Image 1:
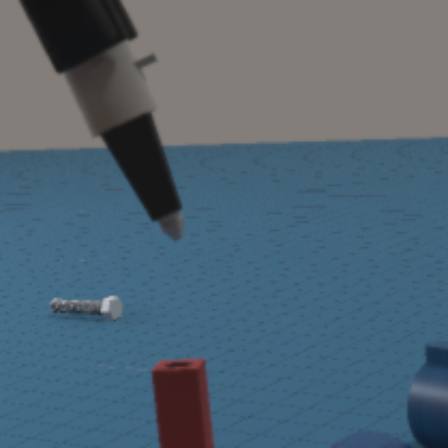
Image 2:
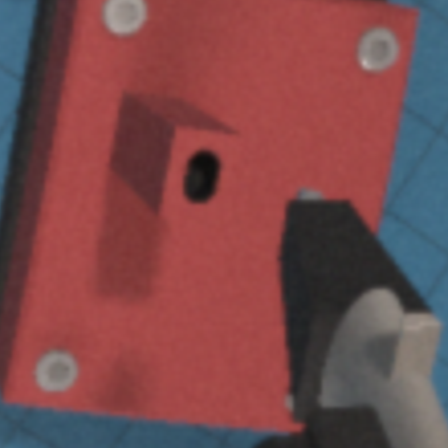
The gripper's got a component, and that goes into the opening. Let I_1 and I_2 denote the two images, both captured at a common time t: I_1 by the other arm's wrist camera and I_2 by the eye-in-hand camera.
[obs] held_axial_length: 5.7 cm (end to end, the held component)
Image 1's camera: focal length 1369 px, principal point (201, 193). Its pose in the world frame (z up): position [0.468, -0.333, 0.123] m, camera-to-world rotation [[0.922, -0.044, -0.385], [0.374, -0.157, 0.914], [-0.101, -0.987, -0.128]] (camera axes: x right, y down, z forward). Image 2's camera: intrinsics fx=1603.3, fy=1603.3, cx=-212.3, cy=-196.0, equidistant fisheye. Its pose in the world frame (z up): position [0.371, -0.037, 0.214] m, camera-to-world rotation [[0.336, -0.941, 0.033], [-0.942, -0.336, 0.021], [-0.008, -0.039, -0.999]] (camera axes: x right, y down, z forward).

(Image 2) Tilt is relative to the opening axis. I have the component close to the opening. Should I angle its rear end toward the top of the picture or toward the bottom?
Top
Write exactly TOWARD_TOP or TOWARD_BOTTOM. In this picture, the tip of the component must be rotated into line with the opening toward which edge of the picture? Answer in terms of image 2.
TOWARD_BOTTOM
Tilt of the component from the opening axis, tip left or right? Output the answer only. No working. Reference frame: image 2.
Right
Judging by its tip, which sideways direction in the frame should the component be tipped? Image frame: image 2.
Left
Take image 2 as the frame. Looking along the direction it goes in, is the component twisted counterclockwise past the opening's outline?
Yes.
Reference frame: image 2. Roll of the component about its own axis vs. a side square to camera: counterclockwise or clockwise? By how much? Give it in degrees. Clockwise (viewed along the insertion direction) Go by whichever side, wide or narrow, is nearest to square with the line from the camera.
25° clockwise
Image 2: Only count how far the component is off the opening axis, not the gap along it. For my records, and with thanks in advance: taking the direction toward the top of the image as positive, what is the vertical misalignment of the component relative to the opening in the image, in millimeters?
+3.0 mm
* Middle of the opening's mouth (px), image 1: (178, 364)
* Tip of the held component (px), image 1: (179, 239)
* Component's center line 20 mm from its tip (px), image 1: (137, 147)
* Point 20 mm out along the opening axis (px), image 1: (168, 268)
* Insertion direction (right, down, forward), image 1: [0.10, 0.99, 0.13]
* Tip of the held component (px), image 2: (301, 197)
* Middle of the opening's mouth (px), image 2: (202, 176)
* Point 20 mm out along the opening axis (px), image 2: (254, 217)
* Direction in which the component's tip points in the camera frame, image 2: [0.10, -0.29, 0.95]
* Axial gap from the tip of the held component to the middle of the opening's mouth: 26.0 mm
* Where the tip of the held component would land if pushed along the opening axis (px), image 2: (226, 147)
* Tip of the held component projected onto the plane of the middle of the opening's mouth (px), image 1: (192, 366)
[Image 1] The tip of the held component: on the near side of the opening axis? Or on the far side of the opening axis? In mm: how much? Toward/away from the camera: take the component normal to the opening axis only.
2.7 mm to the near side
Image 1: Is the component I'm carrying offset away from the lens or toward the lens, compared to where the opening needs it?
It's offset toward the lens.
